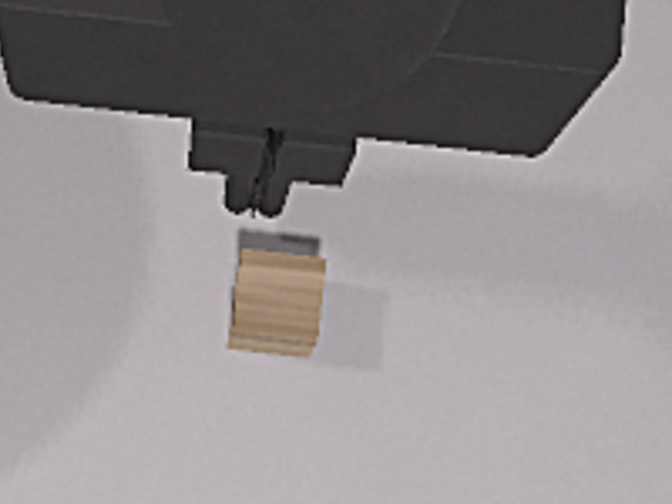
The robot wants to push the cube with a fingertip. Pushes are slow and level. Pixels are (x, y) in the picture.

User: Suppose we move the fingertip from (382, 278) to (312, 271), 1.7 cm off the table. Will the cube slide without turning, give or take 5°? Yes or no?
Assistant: No
